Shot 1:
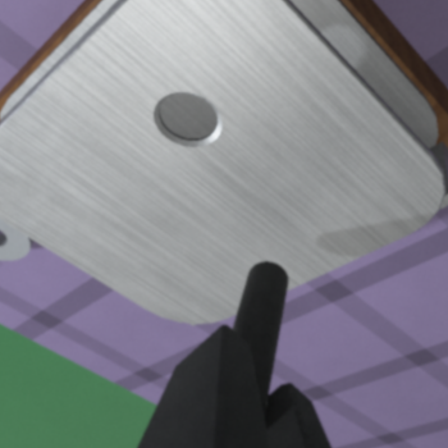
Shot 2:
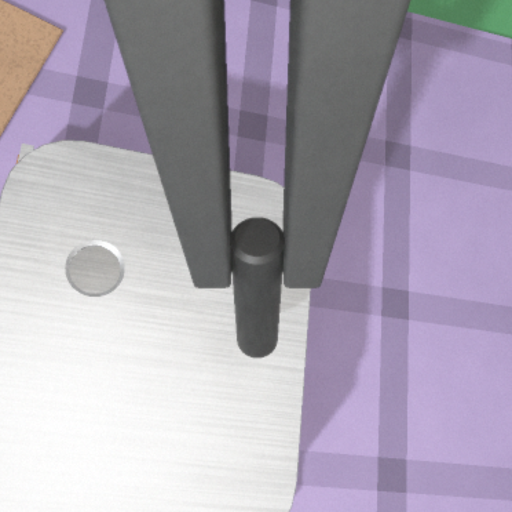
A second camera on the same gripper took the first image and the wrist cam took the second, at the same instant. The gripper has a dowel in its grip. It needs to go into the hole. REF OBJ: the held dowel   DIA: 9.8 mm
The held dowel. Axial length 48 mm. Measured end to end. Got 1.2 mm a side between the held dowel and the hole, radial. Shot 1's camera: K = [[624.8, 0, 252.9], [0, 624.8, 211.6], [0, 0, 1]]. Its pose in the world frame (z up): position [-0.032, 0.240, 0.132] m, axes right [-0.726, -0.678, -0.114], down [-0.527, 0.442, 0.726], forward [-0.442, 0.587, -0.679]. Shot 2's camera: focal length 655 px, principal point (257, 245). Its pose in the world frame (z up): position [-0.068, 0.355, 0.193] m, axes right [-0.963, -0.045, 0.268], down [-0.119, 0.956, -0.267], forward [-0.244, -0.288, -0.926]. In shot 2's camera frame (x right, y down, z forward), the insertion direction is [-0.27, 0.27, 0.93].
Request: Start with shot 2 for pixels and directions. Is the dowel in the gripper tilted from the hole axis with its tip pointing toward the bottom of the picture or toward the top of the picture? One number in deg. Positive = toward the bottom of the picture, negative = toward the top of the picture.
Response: 14
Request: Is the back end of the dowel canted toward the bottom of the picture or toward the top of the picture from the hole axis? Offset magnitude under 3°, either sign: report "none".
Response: Up
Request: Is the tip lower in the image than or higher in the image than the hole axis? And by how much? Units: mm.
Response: 17.3 mm lower
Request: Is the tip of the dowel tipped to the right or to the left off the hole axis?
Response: Right
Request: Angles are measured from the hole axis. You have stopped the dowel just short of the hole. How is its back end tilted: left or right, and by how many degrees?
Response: Left, 15°
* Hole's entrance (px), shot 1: (187, 120)
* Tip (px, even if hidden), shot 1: (268, 277)
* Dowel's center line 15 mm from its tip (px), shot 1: (260, 313)
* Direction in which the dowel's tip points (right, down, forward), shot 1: [0.14, -0.43, 0.89]
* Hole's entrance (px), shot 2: (95, 268)
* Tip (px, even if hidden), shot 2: (257, 340)
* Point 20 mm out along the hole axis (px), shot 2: (98, 246)
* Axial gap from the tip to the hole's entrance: 9.0 mm
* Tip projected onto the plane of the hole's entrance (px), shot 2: (247, 345)
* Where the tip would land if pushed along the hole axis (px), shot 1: (272, 248)
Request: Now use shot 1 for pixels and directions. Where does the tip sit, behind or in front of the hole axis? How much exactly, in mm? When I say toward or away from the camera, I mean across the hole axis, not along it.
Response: 34.8 mm behind
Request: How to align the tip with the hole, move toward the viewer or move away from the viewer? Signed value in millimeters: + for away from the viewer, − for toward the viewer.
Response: -34.8
